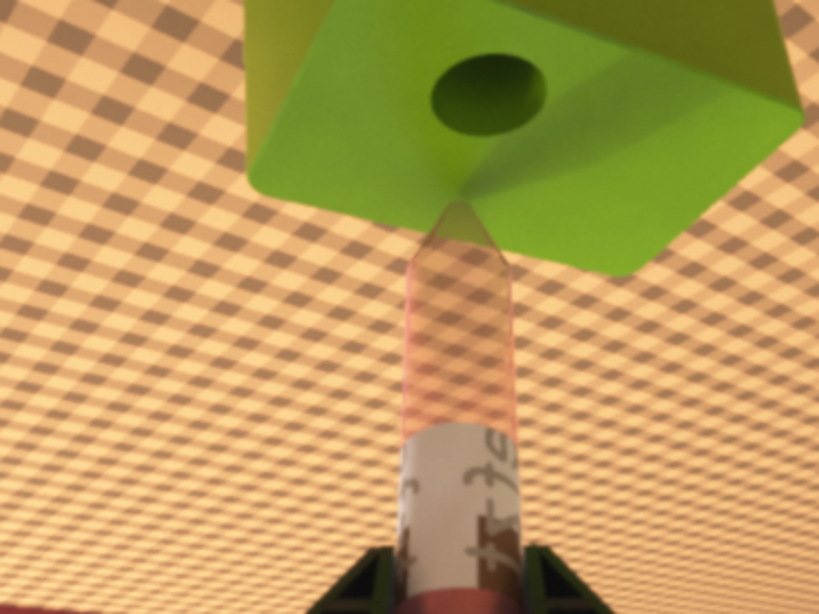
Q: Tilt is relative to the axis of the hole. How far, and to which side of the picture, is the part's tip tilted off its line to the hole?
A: 4° to the right

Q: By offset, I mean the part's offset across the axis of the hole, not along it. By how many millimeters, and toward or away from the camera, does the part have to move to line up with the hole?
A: 23.6 mm toward the camera.

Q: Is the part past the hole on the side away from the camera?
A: Yes

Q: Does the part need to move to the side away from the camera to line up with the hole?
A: No

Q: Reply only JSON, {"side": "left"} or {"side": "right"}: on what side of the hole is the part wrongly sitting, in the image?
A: {"side": "left"}

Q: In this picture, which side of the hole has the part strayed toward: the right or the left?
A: It has strayed toward the left.

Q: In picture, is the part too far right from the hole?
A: No

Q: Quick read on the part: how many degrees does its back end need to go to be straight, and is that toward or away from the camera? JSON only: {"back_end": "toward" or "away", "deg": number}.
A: {"back_end": "away", "deg": 11}

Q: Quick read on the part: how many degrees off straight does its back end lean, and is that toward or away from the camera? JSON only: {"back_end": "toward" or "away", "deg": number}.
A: {"back_end": "toward", "deg": 11}

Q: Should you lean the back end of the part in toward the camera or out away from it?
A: away
